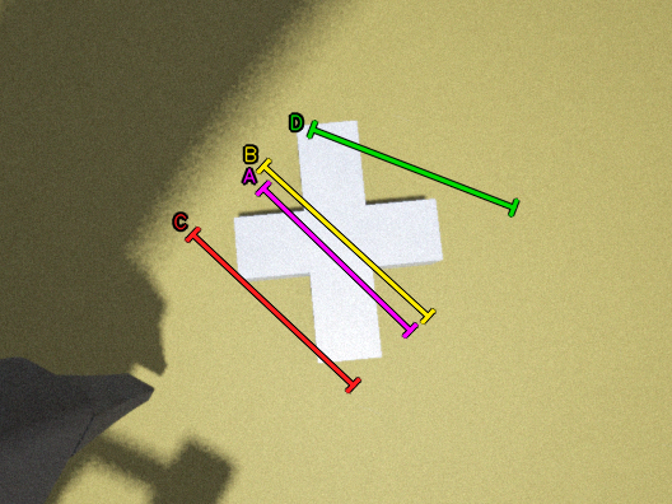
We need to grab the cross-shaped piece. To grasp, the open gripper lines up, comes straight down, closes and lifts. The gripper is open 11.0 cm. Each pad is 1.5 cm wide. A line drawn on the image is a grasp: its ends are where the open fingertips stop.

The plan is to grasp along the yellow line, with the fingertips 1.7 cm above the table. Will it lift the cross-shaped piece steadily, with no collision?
Yes.
